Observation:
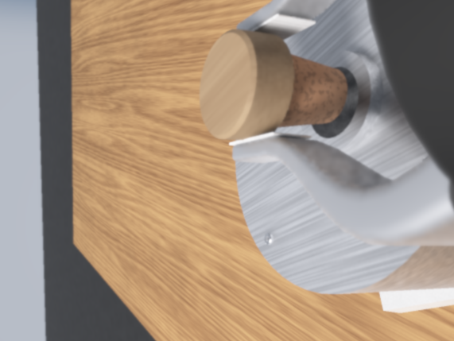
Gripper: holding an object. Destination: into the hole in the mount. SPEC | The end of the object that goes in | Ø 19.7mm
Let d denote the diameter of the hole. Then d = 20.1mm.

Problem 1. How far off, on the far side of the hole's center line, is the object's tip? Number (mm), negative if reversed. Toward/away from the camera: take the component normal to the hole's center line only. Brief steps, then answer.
Tip at [327, 96], hole at [332, 103]
Gap along the axis ≈ 2.7 mm
Pushed straight in, it lands at [335, 96]
Its miss has a component of 1.8 px toward the camera
Scale that way ≈ 2.36 px/mm
Offset = 1.8 / 2.36 = 0.8 mm
Final answer: -0.8

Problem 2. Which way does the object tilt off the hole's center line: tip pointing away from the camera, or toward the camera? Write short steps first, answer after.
If it were straight, the object would be seen about 51° from end-on
It's seen about 49° from end-on
Its rear end leans 51 - 49 = 2° toward the camera, so its tip points away from the camera
Final answer: Away
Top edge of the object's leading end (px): [333, 68]
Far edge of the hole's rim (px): [310, 100]
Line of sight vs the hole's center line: 50°
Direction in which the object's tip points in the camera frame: [0.93, -0.01, 0.36]
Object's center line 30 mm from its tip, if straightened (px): [235, 85]
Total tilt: 2°
